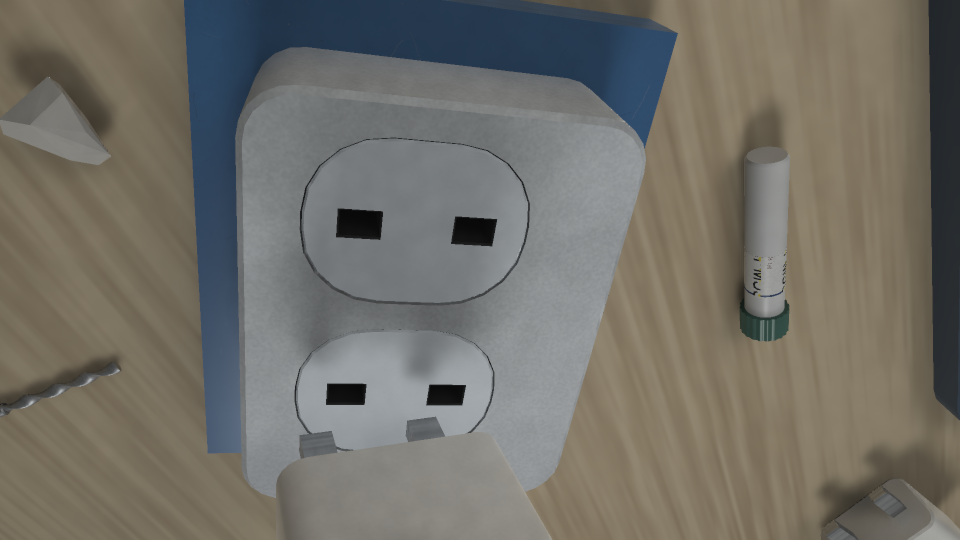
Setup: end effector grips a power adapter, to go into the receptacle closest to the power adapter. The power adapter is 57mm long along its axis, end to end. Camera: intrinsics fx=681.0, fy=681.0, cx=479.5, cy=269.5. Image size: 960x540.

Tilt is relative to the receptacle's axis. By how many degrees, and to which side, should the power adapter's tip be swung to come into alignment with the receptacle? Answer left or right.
11.1 degrees, right

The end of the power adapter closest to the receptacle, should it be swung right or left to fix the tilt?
It should be swung right.

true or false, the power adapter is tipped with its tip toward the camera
false

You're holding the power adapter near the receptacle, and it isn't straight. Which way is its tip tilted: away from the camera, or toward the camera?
away

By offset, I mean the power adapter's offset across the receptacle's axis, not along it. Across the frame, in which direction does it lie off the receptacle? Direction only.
left

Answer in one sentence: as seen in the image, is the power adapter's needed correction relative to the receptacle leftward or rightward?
Its needed correction is rightward.

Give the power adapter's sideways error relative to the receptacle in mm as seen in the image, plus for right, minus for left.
-6 mm
